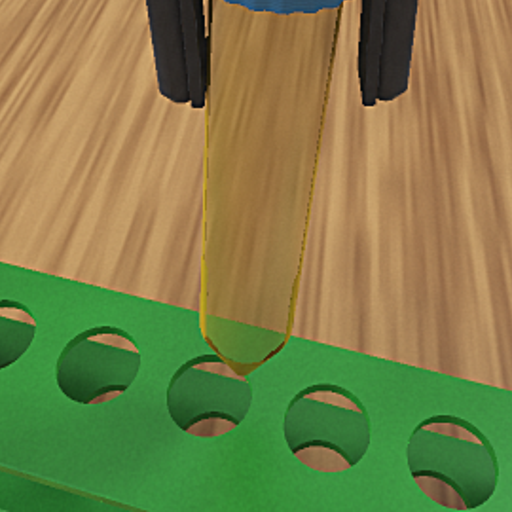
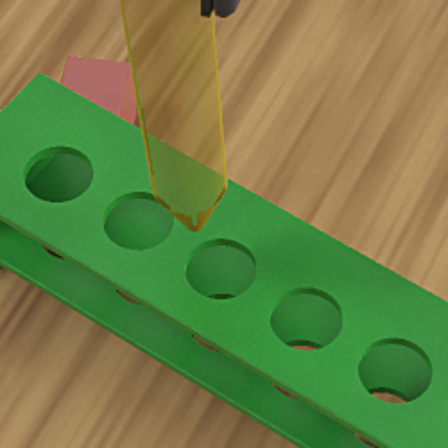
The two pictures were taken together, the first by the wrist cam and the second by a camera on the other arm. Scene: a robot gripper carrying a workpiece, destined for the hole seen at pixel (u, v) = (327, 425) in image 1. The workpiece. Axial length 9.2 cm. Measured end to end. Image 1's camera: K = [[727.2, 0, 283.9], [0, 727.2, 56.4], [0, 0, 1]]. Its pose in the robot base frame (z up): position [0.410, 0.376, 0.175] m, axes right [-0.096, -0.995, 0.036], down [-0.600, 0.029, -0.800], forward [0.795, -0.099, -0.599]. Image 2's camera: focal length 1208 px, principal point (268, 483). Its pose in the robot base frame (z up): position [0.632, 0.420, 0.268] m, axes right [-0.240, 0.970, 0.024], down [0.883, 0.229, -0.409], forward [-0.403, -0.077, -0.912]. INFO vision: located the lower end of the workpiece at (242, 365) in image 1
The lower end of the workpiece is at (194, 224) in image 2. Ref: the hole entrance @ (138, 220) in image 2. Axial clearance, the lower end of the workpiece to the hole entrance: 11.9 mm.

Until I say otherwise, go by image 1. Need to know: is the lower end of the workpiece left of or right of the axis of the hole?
left

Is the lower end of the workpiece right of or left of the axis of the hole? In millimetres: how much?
left, 16 mm

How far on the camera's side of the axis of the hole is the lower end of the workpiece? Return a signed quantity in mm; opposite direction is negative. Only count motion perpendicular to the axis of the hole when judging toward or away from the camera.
-3

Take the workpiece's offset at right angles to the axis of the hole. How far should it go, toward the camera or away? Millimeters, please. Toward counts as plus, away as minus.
+3 mm

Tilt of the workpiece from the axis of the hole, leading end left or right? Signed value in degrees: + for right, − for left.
-3

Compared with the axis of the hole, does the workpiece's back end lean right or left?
right

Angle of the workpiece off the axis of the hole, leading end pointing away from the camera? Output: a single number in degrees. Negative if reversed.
-1
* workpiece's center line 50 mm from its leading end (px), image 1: (260, 167)
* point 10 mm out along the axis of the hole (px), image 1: (331, 397)
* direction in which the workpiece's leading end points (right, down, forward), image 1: [-0.08, 0.80, 0.59]
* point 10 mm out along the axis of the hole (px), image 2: (135, 192)
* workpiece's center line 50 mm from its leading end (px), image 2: (172, 52)
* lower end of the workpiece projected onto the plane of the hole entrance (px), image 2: (196, 256)
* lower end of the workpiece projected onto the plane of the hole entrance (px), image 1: (242, 400)

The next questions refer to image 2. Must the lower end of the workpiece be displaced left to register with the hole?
yes
